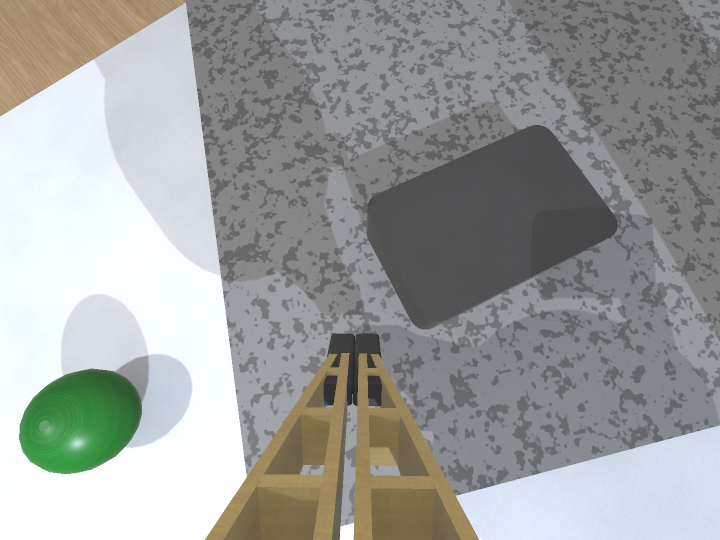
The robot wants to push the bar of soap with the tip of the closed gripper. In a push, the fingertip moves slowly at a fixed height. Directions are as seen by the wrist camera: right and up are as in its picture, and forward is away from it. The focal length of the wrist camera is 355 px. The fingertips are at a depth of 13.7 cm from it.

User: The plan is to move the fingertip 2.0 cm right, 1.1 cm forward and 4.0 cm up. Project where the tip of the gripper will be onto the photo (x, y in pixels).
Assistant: (403, 241)

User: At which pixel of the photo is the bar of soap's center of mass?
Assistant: (480, 227)

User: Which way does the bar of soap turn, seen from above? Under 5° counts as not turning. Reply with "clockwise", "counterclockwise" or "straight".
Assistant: clockwise
